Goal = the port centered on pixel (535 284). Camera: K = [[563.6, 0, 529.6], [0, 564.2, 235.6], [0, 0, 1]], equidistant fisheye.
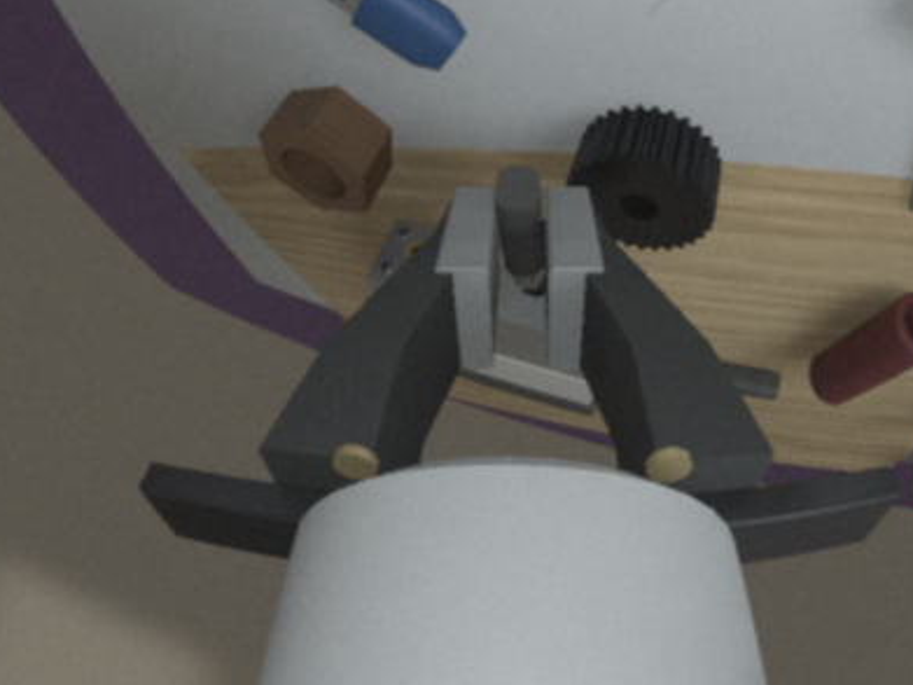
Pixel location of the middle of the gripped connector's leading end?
(527, 277)

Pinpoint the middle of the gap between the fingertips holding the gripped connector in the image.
(521, 233)

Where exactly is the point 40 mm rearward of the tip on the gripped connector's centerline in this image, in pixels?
(517, 193)

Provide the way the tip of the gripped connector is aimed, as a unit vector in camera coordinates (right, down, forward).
[0.05, 0.52, 0.85]

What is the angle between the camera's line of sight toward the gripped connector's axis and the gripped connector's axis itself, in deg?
27.6°

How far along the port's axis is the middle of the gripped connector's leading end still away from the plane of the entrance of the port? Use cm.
2.53 cm

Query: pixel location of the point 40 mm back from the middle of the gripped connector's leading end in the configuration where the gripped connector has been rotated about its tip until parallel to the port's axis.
(524, 192)

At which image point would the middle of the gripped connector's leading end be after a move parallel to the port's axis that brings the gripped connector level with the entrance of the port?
(528, 314)

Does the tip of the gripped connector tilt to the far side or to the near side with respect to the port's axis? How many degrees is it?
far side, 0.4°

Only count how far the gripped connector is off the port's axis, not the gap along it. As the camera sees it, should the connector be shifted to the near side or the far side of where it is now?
the far side

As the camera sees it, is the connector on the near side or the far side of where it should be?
the near side

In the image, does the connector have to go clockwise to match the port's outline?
Yes.
